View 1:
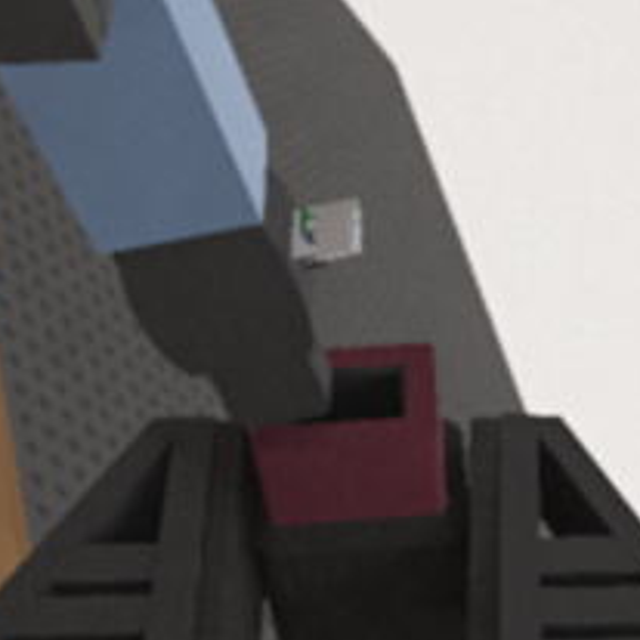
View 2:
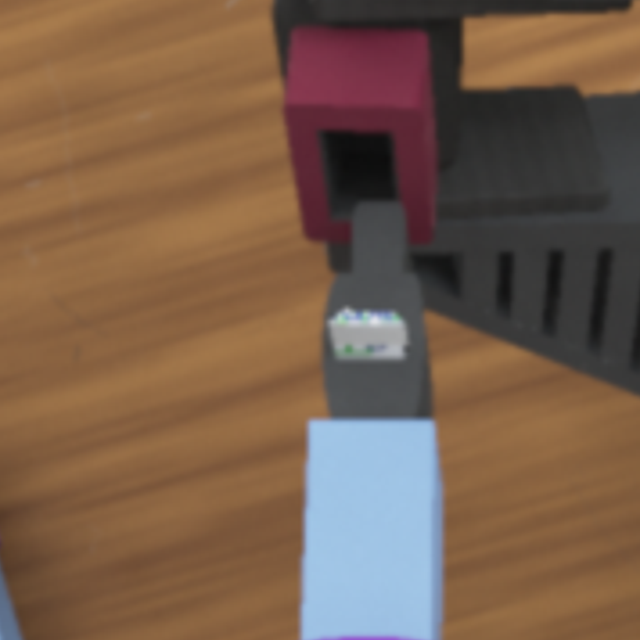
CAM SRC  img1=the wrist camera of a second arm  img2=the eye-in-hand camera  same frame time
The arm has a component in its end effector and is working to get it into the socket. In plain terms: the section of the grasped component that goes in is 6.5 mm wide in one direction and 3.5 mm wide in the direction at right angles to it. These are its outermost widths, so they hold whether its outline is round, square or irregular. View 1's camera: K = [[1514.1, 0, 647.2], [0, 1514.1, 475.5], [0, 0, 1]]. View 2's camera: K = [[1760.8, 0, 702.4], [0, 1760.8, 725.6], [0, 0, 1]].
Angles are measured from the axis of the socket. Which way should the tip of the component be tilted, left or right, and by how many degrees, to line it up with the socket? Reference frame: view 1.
Left, 9.8 degrees

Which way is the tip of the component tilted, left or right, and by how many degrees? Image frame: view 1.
Right, 9.8 degrees

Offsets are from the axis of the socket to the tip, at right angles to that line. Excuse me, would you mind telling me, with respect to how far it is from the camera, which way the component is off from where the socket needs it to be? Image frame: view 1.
Too near the camera

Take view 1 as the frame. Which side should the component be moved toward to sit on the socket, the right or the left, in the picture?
right
